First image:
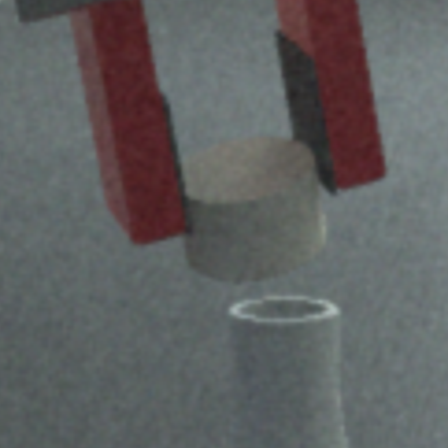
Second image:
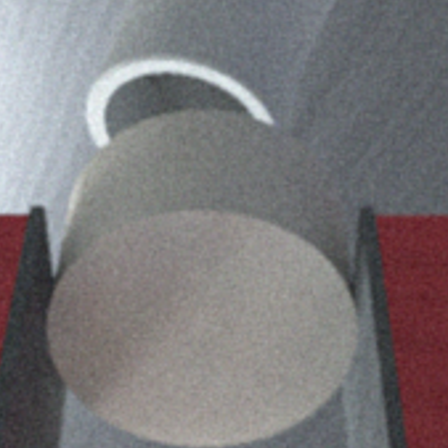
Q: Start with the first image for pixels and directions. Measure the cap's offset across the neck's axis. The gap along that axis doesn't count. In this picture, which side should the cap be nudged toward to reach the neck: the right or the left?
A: It should be nudged toward the right.
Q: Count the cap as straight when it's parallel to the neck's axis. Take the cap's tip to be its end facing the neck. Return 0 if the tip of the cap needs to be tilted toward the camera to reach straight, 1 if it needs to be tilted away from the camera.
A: 0
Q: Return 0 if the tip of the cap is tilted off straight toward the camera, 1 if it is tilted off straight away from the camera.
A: 1
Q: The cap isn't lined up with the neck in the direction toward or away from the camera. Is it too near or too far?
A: Too near
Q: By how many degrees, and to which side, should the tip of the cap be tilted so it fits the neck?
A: 7.7° to the left
